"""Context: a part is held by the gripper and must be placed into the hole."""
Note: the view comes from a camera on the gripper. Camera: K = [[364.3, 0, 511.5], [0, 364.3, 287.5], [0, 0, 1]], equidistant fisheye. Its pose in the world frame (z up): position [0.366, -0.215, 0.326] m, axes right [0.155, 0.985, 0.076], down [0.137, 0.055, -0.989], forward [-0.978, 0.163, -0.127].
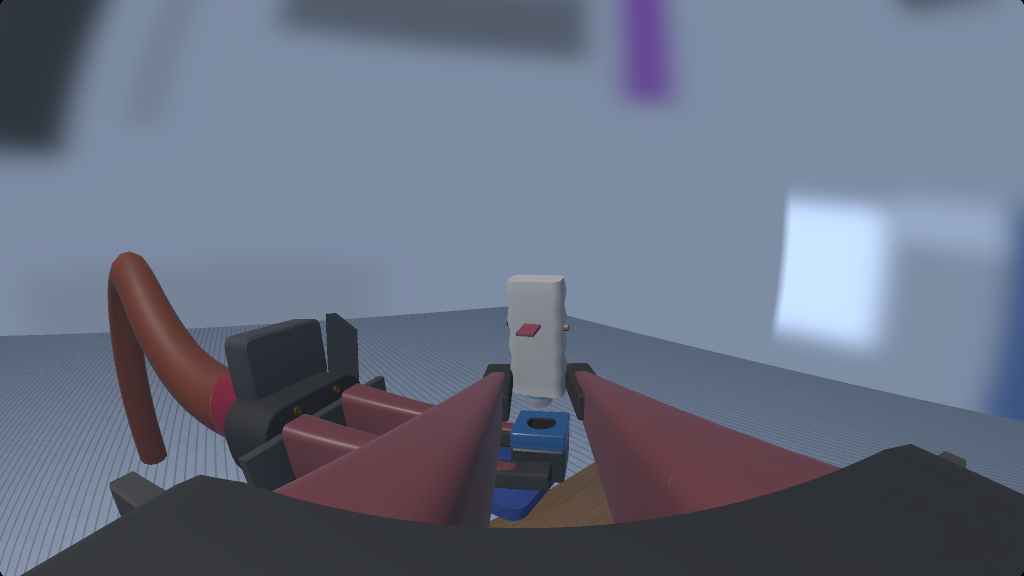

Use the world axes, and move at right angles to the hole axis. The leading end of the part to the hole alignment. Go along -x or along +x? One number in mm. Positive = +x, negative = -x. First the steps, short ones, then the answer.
Move right ≈ 0.6 mm, along [0.22, 0.97, 0.11]
Move to the far side ≈ 3.0 mm, along [-0.97, 0.23, -0.01]
x: 0.6 × 0.22 + 3.0 × -0.97 = -2.8 mm
Final answer: -2.8
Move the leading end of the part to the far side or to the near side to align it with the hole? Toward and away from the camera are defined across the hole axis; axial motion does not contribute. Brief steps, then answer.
Tip at x=539, y=401, hole at x=541, y=422
Gap along the axis ≈ 11.3 mm
Pushed straight in, it lands at x=539, y=425
Its miss has a component of 3.3 px to the near side
Scale that way ≈ 1.1 px/mm
Offset = 3.3 / 1.1 = 3.0 mm
Final answer: far side
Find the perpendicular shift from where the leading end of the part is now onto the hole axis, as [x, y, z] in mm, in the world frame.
[-2.8, 1.3, 0.0]
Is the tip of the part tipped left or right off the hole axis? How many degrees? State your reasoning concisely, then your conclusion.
Tip at x=539, y=401
50 mm back along its center line: x=535, y=279
If it were straight, that would be at x=537, y=276
The difference has a component of 2.3 px left
At about 2.75 px/mm, that's 2.3 / 2.75 = 0.8 mm
Its tail end leans asin(0.8 / 50) = 1° that way, so its tip points right
Final answer: right, 1 deg
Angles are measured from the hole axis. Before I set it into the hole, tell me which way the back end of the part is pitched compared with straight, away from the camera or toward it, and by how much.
Toward the camera by 8°
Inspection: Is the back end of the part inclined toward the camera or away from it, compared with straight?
The back end is inclined 8° toward the camera.
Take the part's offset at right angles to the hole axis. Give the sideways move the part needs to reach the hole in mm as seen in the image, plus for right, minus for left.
+0.6 mm
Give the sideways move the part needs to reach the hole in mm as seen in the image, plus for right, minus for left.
+0.6 mm
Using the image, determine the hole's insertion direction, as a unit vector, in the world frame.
[0.03, 0.10, -0.99]
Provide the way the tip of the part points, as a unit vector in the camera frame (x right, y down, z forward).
[0.06, 0.97, 0.25]
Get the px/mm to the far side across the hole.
1.1
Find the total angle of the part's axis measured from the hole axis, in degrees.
8 deg
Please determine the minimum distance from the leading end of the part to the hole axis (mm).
3.1 mm
